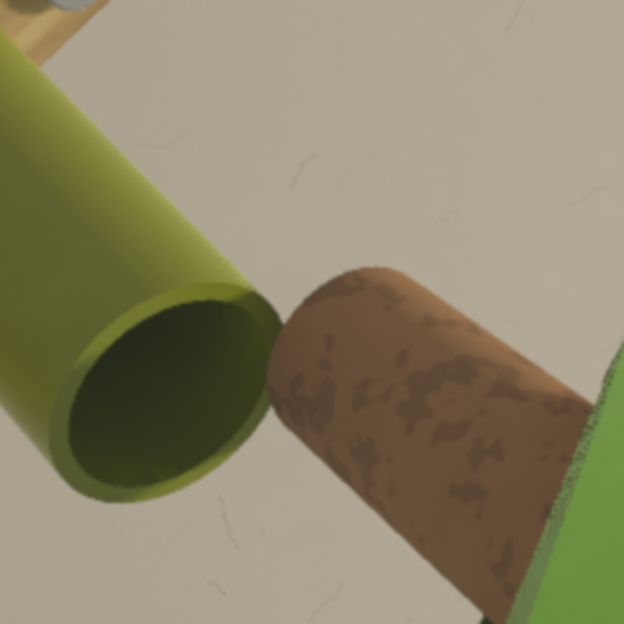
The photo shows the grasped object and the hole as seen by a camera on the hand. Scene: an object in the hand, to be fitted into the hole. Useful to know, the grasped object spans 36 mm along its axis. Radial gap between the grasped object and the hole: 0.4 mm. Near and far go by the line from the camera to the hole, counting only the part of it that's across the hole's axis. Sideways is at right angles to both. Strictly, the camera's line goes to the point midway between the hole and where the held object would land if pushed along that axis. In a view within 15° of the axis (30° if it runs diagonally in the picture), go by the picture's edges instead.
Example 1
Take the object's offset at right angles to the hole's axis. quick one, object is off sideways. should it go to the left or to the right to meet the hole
to the left
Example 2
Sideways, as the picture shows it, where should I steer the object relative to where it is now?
Further left
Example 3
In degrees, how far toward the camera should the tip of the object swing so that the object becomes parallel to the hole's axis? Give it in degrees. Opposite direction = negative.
7.8
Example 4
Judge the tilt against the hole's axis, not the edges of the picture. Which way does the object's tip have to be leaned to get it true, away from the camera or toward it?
Toward
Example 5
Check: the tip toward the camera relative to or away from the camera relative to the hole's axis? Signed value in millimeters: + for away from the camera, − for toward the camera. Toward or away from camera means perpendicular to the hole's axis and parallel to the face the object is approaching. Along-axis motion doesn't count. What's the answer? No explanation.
6
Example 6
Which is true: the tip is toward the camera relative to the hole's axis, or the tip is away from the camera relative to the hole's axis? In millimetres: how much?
6 mm away
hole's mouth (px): (171,395)
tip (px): (352,355)
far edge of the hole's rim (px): (224,445)
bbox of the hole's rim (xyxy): [67, 299, 270, 486]
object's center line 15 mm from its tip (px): (478,457)
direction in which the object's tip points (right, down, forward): [-0.64, -0.48, 0.60]
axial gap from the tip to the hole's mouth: 3 mm
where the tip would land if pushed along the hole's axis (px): (326,329)
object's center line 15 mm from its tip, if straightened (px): (479,483)
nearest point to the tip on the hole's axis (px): (197,423)
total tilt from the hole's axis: 8.7°
